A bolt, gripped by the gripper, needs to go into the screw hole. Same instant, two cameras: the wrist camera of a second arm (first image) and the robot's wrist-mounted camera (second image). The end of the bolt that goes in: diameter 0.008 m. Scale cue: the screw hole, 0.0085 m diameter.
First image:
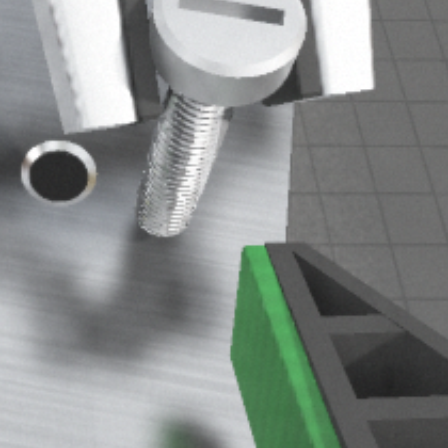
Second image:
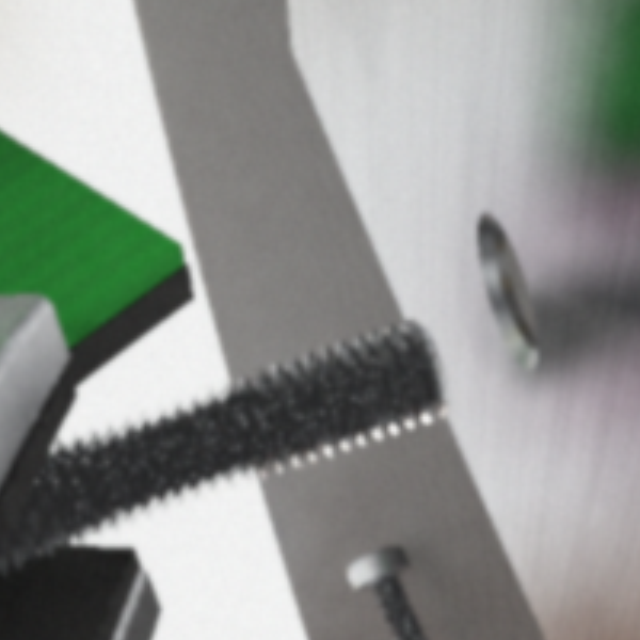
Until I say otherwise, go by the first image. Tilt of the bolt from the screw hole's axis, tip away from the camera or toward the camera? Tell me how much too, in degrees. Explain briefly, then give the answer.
If it were straight, the bolt would be seen about 29° from end-on
It's seen about 29° from end-on
Its rear end leans 29 - 29 = 0°
Answer: 0°
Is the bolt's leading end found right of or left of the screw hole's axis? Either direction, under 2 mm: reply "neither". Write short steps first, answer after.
Tip at (162, 211), screw hole at (58, 172)
Gap along the axis ≈ 3.1 mm
Pushed straight in, it lands at (158, 222)
Its miss has a component of 108.4 px right
Scale that way ≈ 7.19 px/mm
Offset = 108.4 / 7.19 = 15.1 mm
Answer: right
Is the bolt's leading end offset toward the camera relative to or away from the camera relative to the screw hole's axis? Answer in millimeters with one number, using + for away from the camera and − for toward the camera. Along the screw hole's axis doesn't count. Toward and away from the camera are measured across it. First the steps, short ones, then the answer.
The first image: tip at (162, 211), screw hole at (58, 172)
The second image: tip at (433, 366), screw hole at (506, 291)
Let g be the gap along the axis, d the offset away from the first image's camera, and s the offset to the right in the first image
s ≈ 15.1 mm
In the first image it looks -3.4 mm out along the axis: 0.5 g + 0.86 d - 0.09 s = -3.4
In the second image it looks 6.7 mm out along the axis: 0.97 g - 0.12 d + 0.21 s = 6.7
Solving: g = 3.1 mm, d = -4.2 mm
Answer: -4.2
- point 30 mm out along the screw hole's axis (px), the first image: (75, 43)
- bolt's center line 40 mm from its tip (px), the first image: (225, 27)
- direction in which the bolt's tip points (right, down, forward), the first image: [-0.04, 0.50, 0.87]
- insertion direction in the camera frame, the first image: [-0.03, 0.50, 0.87]
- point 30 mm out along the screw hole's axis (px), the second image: (55, 440)
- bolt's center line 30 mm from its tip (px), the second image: (46, 500)
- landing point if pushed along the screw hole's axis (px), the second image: (472, 353)
